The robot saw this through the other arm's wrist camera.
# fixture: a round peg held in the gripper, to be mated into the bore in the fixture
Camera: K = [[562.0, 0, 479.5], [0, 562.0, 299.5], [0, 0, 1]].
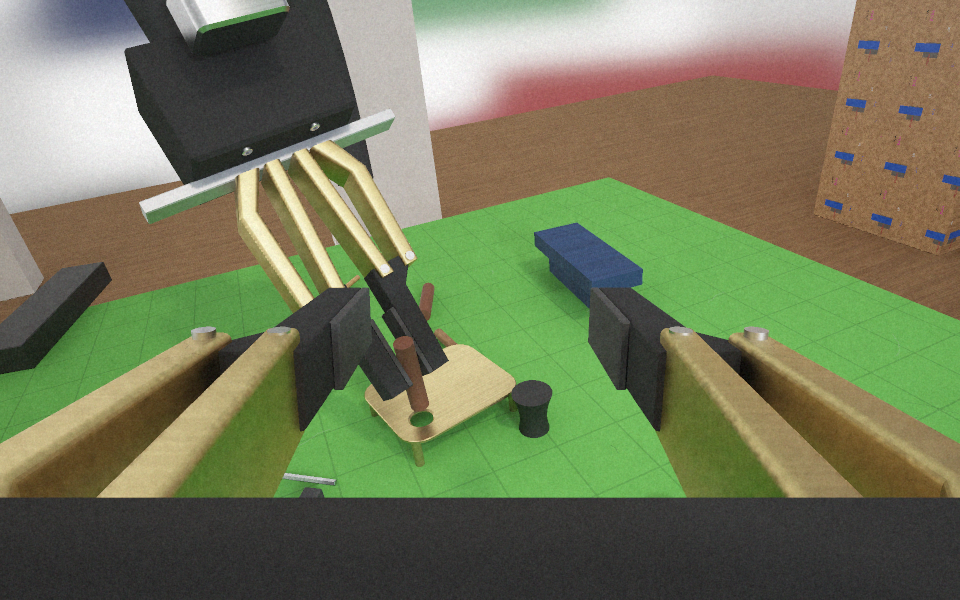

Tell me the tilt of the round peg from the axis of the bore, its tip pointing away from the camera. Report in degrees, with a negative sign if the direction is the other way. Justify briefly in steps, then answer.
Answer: If it were straight, the round peg would be seen about 51° from end-on
It's seen about 45° from end-on
Its back end leans 51 - 45 = 6° towards the camera, so its tip points away from the camera
Answer: +6

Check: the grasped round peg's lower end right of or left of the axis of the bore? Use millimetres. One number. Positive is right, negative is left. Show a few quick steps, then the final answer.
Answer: Tip at (419, 404), bore at (421, 417)
Gap along the axis ≈ 8.4 mm
Pushed straight in, it lands at (422, 416)
Its miss has a component of 1.0 px right
Scale that way ≈ 1.93 px/mm
Offset = 1.0 / 1.93 = 0.5 mm
Answer: +0.5

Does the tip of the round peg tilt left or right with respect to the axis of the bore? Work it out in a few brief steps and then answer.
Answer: Tip at (419, 404)
30 mm back along its center line: (408, 362)
If it were straight, that would be at (410, 357)
The difference has a component of 3.1 px left
At about 2.07 px/mm, that's 3.1 / 2.07 = 1.5 mm
Its back end leans asin(1.5 / 30) = 3° that way, so its tip points right
Answer: right
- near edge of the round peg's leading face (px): (421, 411)
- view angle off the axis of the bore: 50°
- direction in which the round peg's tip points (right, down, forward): [0.12, 0.79, 0.59]
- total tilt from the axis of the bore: 7°
